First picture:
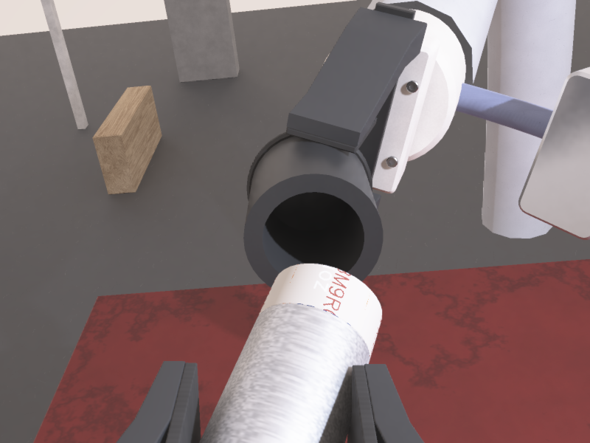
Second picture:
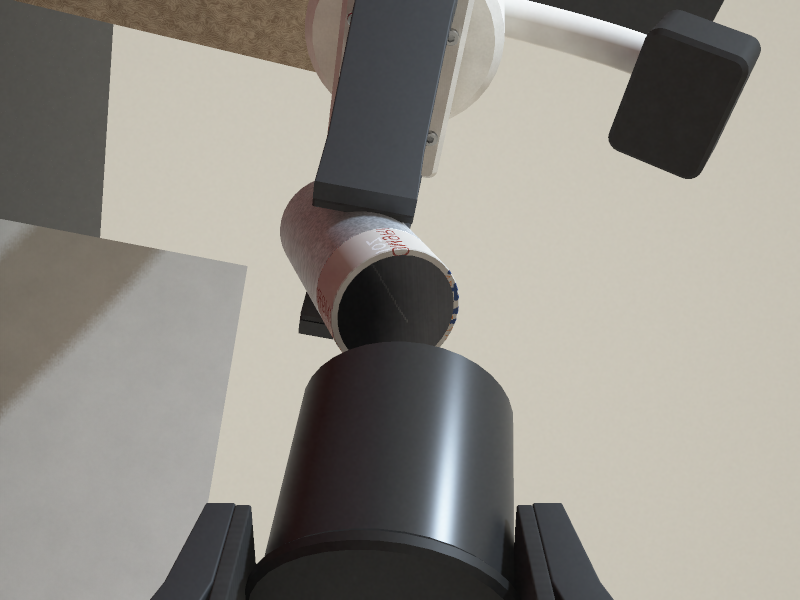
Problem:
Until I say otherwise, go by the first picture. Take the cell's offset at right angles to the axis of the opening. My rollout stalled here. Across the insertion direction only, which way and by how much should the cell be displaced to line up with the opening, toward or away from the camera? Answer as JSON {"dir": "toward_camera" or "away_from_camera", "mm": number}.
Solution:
{"dir": "toward_camera", "mm": 4.7}
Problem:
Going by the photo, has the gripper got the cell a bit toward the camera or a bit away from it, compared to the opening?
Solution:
A bit away from the camera, 4.7 mm.
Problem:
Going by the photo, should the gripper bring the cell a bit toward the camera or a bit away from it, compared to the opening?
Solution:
A bit toward the camera, 4.7 mm.
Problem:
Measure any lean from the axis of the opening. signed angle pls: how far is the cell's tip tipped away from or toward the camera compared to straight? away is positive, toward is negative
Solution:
-20°
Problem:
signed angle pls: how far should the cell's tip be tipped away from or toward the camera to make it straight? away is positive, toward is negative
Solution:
+20°
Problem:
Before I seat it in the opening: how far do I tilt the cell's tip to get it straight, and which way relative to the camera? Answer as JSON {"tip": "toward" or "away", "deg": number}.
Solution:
{"tip": "away", "deg": 20}
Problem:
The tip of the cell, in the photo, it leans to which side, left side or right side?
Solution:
right
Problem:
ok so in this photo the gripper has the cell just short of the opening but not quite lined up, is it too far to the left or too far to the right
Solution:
too far to the right
